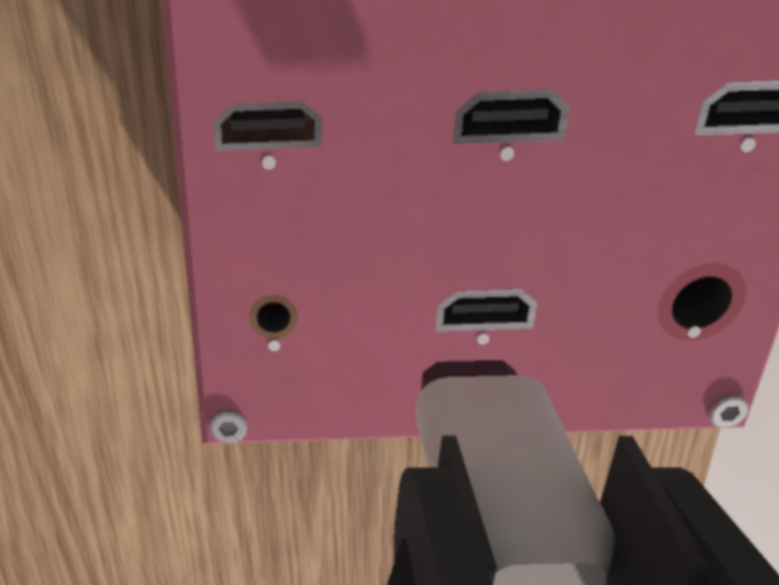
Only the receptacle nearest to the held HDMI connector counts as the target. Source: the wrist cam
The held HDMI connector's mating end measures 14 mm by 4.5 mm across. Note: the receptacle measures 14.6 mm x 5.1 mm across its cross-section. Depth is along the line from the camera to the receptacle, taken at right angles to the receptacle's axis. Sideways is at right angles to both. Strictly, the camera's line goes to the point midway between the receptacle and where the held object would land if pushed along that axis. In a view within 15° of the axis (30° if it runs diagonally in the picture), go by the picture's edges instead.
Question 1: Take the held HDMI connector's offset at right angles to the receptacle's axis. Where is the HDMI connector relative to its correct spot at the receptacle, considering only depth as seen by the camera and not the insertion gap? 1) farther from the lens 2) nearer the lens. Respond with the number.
2
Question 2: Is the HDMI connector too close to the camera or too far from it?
Too close
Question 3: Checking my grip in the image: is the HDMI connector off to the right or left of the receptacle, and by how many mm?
Left, 6.2 mm
